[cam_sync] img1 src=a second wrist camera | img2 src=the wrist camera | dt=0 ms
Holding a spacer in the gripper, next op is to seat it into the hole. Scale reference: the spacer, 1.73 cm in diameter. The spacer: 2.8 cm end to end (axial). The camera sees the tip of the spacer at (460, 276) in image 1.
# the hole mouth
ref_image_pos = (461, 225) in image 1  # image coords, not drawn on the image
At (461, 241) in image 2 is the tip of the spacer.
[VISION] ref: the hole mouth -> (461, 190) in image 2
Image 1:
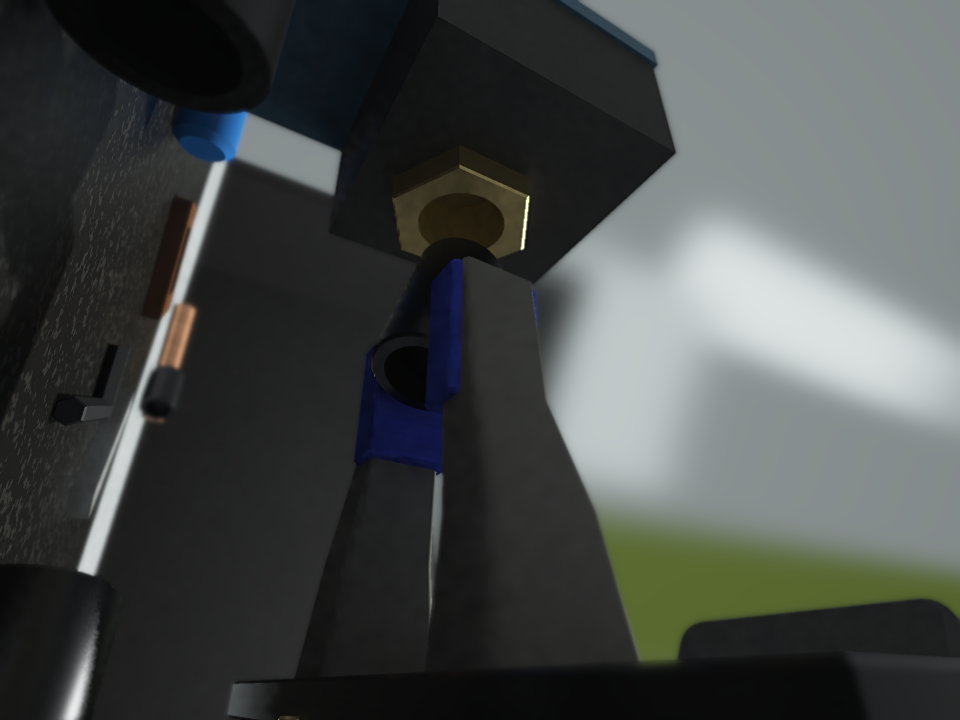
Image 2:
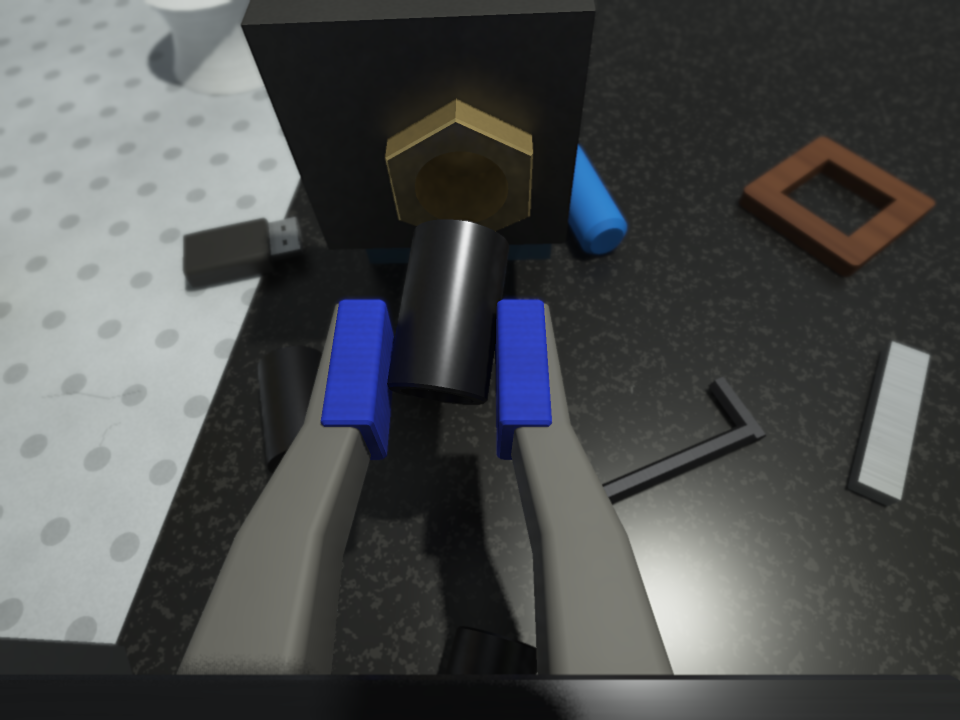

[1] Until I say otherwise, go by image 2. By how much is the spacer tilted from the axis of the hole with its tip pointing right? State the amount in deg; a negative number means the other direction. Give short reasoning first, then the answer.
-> Tip at (461, 241)
20 mm back along its center line: (444, 349)
If it were straight, that would be at (459, 334)
The difference has a component of 15.2 px left
At about 6.0 px/mm, that's 15.2 / 6.0 = 2.5 mm
Its tail end leans asin(2.5 / 20) = 7° that way, so its tip points right
Final answer: 7

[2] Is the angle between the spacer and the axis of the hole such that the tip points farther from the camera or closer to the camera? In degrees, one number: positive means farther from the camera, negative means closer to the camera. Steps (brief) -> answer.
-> If it were straight, the spacer would be seen about 47° from end-on
It's seen about 67° from end-on
Its tail end leans 67 - 47 = 20° farther from the camera, so its tip points closer to the camera
Final answer: -20

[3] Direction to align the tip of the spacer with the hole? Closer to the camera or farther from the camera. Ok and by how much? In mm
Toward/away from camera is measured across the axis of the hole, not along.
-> Farther, 0.1 mm
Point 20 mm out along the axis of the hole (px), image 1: (460, 305)
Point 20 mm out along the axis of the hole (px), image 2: (459, 271)
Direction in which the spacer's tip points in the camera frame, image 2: [0.14, -0.97, 0.20]
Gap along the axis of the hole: 13.2 mm
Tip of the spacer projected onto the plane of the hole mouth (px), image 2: (462, 189)
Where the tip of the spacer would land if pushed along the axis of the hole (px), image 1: (461, 226)
